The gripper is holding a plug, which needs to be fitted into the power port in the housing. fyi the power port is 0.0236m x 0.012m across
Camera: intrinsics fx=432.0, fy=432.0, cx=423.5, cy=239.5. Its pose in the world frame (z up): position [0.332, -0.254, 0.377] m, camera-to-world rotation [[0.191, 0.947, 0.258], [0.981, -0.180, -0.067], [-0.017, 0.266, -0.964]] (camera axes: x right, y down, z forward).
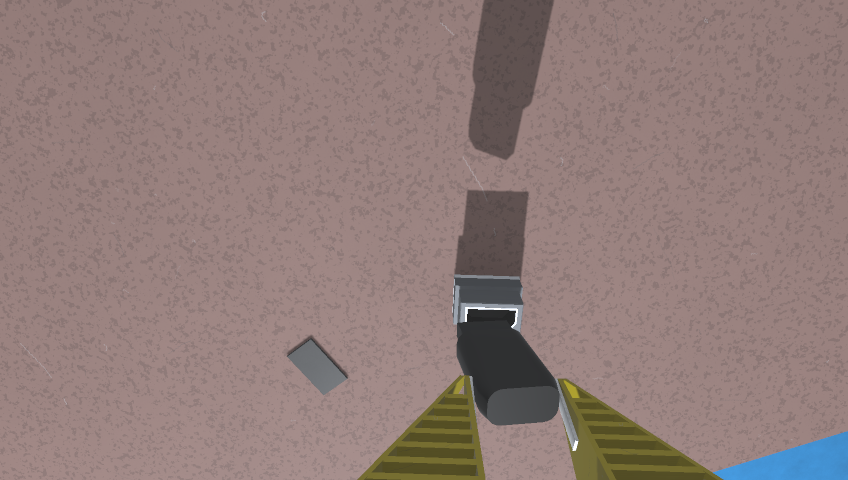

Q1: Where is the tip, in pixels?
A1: (481, 332)
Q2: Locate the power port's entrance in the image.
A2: (490, 320)
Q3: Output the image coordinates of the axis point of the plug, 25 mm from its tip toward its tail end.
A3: (497, 361)
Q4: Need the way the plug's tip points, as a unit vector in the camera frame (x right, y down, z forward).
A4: [-0.14, -0.26, 0.96]
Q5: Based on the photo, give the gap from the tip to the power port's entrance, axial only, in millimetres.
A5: 15.5
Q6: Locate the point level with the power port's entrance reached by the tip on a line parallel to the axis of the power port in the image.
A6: (477, 314)
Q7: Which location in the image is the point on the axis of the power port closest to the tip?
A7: (495, 338)
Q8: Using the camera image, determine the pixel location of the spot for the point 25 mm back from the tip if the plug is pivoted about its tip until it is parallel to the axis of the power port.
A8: (487, 366)
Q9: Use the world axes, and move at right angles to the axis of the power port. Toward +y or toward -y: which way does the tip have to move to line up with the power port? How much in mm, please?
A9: 5.8 mm +y
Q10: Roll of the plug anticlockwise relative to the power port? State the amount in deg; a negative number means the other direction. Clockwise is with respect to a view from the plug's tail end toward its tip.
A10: 0.0
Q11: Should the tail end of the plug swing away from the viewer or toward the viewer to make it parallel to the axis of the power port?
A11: Away
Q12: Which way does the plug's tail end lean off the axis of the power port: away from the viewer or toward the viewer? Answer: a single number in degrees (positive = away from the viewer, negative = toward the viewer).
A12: -3.5
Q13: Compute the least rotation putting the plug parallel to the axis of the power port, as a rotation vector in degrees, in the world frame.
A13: [10, 4, -1]
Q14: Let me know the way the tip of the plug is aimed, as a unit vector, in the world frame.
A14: [-0.02, -0.16, -0.99]
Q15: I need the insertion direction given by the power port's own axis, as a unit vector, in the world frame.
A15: [-0.09, 0.02, -1.00]
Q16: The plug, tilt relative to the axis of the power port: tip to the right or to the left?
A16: Left
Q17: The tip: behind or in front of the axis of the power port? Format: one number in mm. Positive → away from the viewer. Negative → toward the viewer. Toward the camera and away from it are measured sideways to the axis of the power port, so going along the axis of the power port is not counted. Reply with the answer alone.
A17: -4.4
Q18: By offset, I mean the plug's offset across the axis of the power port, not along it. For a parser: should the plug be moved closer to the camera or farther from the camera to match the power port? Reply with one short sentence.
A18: It should be moved farther from the camera.
